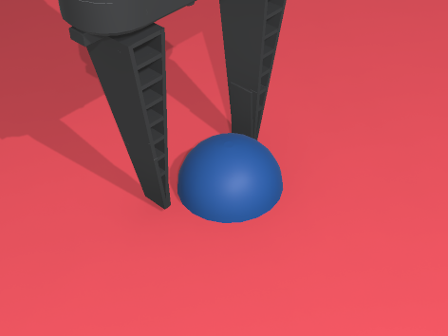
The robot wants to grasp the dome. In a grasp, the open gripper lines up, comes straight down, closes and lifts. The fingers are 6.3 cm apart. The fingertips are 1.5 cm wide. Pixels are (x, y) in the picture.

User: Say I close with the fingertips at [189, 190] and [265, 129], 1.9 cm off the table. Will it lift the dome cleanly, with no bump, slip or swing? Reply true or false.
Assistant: false
